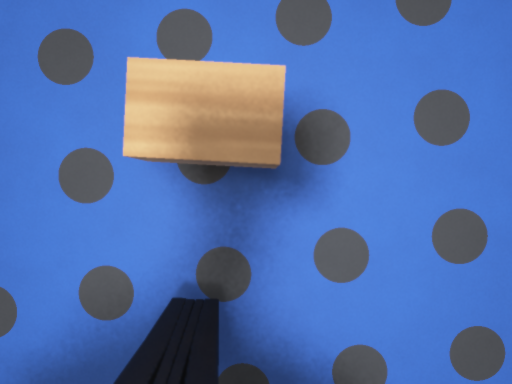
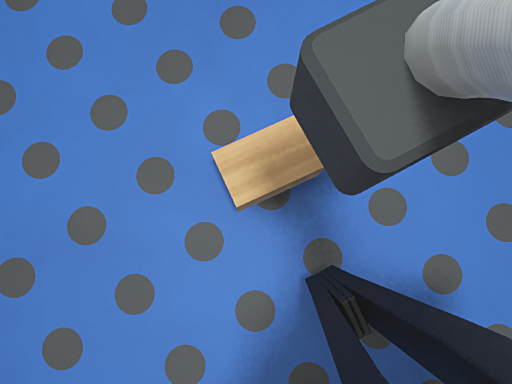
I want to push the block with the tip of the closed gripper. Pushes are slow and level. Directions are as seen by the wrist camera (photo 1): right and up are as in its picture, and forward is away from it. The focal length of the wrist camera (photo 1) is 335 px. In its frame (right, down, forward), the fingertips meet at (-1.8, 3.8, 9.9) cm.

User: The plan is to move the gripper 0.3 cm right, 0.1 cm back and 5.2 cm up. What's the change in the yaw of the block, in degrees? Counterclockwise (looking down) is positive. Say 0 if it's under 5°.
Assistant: 0

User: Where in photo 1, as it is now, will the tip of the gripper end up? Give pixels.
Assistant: (206, 143)

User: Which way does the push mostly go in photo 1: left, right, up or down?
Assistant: up

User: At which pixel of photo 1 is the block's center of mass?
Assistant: (209, 118)

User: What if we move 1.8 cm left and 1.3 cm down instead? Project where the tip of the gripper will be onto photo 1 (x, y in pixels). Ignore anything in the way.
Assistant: (136, 363)

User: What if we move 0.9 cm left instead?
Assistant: (164, 318)
